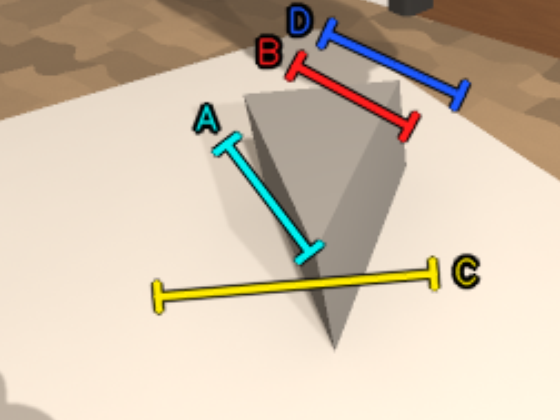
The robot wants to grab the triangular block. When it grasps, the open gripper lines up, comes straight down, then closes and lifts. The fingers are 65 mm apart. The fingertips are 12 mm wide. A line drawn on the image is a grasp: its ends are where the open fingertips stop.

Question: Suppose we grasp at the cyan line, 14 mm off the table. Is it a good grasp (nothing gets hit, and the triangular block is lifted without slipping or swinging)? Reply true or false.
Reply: false
